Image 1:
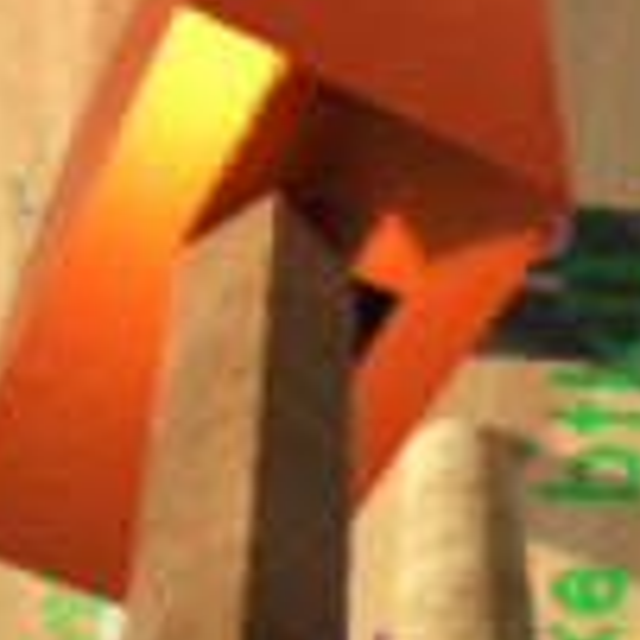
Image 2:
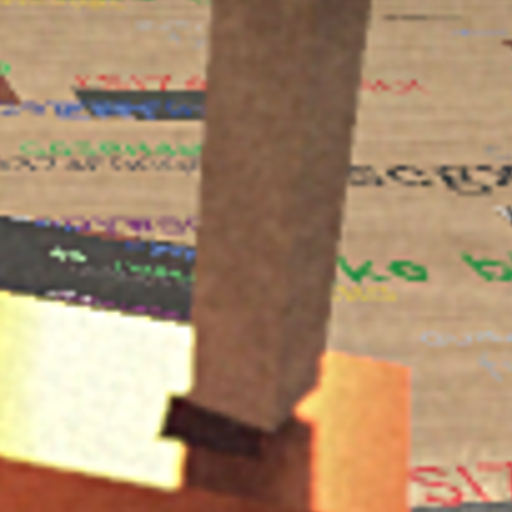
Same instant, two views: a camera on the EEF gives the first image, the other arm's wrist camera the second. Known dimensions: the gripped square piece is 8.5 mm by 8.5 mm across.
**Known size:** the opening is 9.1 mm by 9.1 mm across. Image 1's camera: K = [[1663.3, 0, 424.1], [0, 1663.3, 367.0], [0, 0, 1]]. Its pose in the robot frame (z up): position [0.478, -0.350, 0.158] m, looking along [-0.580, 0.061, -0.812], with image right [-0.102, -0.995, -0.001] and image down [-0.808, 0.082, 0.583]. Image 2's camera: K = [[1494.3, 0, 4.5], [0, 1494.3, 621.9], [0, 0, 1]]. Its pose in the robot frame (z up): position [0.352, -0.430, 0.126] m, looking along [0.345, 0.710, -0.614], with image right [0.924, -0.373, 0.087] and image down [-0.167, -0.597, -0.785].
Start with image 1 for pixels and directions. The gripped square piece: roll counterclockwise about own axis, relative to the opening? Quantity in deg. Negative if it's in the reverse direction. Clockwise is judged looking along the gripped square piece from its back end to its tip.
-25.3
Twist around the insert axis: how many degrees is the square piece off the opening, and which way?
25.3°, clockwise
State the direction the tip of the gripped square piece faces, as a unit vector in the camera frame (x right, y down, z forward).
[-0.02, -0.68, 0.73]
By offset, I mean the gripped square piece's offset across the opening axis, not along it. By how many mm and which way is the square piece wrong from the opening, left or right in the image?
3.7 mm left
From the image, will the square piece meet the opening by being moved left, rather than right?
No
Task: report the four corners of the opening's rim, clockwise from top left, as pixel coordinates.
[284, 240], [404, 295], [344, 389], [227, 339]
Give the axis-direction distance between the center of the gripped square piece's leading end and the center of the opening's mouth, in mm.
0.9 mm
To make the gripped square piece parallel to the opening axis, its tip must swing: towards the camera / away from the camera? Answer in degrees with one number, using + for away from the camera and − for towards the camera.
6.9
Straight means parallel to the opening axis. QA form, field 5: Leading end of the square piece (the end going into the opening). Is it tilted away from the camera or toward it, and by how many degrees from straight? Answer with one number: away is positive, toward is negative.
-6.9°
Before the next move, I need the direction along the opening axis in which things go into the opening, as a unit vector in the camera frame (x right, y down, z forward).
[0.00, -0.58, 0.81]
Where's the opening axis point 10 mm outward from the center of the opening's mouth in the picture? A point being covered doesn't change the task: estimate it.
[306, 404]
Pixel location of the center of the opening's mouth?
[315, 317]
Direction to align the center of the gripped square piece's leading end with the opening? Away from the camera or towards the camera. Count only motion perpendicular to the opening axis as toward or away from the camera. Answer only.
away
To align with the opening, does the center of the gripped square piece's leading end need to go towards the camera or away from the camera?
away
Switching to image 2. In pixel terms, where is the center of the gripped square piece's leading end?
[253, 393]
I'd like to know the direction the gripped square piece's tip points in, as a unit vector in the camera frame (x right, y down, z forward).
[0.03, 0.75, 0.66]
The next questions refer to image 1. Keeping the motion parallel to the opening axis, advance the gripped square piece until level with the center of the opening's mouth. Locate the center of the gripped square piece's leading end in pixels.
[267, 257]
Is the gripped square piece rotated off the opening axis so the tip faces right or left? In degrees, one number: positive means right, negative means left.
-2.3
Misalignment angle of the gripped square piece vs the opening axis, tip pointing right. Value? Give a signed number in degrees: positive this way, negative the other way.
-2.3
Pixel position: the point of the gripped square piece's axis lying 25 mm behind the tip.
[244, 546]
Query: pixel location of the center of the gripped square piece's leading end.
[266, 264]
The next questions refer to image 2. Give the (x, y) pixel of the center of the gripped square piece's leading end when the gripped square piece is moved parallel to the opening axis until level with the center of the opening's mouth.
[251, 402]
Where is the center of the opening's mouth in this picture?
[213, 424]
